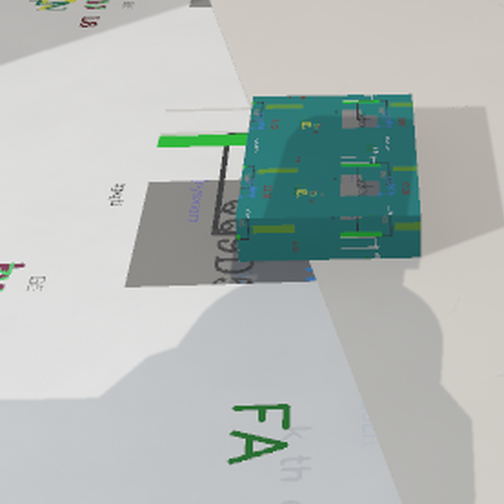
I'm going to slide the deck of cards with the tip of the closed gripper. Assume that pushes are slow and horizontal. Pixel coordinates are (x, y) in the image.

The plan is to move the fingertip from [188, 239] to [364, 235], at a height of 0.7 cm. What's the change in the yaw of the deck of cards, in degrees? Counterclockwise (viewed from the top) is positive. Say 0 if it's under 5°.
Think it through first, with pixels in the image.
In the image, it goes mostly right.
The center of mass is at [331, 171]. Projected to the push's height, it's at [331, 176].
The push's line passes below the center of mass.
Pushing right, below the center of mass, turns it counterclockwise.
Answer: 48
